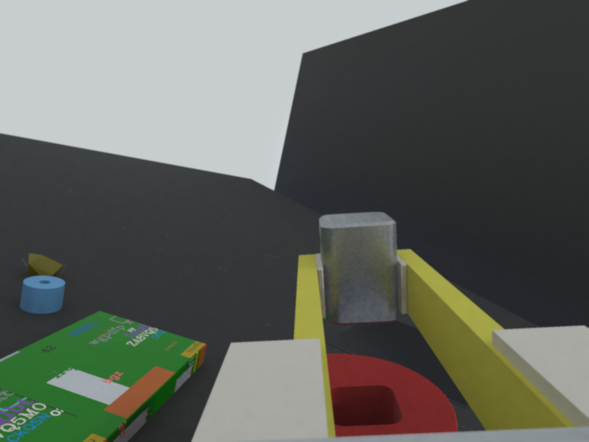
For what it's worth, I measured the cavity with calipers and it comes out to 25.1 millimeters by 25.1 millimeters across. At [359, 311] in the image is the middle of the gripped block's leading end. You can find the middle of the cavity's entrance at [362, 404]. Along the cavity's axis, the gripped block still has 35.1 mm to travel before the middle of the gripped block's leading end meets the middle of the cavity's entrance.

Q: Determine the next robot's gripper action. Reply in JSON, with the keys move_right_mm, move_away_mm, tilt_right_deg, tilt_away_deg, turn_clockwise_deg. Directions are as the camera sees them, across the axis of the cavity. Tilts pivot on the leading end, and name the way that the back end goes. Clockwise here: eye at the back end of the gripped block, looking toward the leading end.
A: {"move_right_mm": 0.0, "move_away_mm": -0.3, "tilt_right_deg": 0, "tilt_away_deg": 0, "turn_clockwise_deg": 0}
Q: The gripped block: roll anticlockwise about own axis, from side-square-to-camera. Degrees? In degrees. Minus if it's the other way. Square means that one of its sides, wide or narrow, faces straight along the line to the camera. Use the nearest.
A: 6
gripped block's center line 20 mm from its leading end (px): [356, 256]
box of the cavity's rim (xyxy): [326, 384, 405, 427]
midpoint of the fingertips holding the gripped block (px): [354, 273]
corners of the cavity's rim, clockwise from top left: [326, 387], [390, 384], [405, 423], [330, 427]
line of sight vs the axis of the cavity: 58 degrees
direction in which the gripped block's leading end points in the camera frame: [0.06, 0.99, 0.15]
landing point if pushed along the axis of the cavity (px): [362, 403]
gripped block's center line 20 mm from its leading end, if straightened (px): [356, 256]
